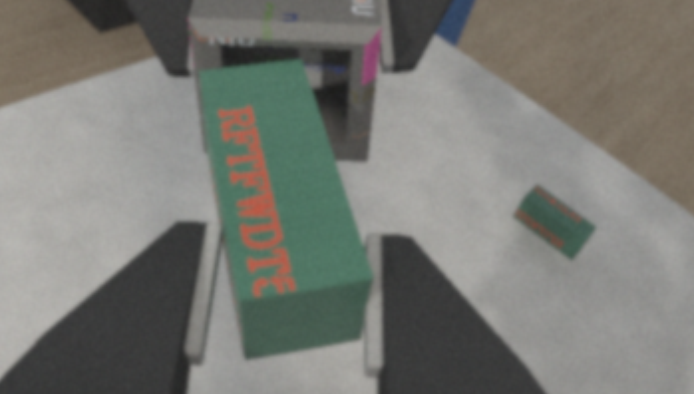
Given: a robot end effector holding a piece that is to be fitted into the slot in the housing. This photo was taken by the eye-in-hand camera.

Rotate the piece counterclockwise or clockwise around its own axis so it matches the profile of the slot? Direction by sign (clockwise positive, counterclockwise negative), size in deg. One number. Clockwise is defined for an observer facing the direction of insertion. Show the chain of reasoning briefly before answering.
Across its tip, its midline runs from (202, 107) to (299, 96)
Matched to the slot, that would run from (202, 108) to (299, 95)
So it's rolled about 1° clockwise
=> -1

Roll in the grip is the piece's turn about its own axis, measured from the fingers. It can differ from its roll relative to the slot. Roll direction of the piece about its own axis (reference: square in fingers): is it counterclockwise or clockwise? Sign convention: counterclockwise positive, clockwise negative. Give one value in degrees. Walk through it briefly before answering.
Across its tip, its midline runs from (202, 107) to (299, 96)
Square in the fingers, that would run from (202, 107) to (299, 95)
So it's rolled about 0°
=> 0

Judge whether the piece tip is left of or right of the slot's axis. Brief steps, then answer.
Tip at (251, 101), slot at (286, 96)
Gap along the axis ≈ 2.8 mm
Pushed straight in, it lands at (252, 92)
Its miss has a component of 33.5 px left
Scale that way ≈ 5.02 px/mm
Offset = 33.5 / 5.02 = 6.7 mm
=> left

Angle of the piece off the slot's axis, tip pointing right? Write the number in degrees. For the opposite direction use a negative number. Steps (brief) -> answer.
Tip at (251, 101)
30 mm back along its center line: (280, 222)
If it were straight, that would be at (231, 222)
The difference has a component of 48.1 px right
At about 5.99 px/mm, that's 48.1 / 5.99 = 8.0 mm
Its back end leans asin(8.0 / 30) = 15° that way, so its tip points left
=> -15

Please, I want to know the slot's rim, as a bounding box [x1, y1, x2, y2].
[219, 43, 352, 143]

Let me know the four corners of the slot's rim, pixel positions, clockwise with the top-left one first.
(219, 43), (352, 49), (345, 143), (227, 137)

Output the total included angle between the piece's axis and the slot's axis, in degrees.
16°

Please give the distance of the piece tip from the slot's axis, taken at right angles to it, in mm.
6.7 mm
